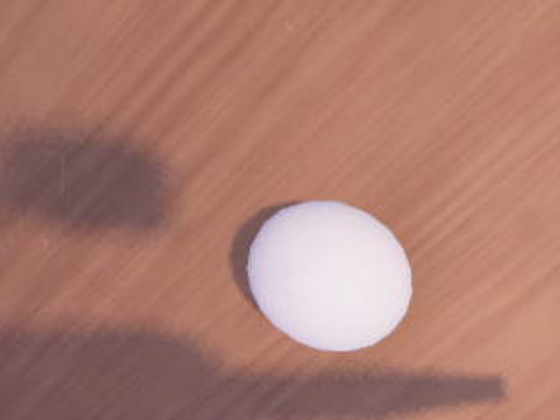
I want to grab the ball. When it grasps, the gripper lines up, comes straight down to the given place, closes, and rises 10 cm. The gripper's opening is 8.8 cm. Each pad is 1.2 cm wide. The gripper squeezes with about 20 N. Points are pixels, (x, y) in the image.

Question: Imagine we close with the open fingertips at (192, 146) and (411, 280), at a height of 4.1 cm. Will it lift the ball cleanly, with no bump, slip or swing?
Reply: No
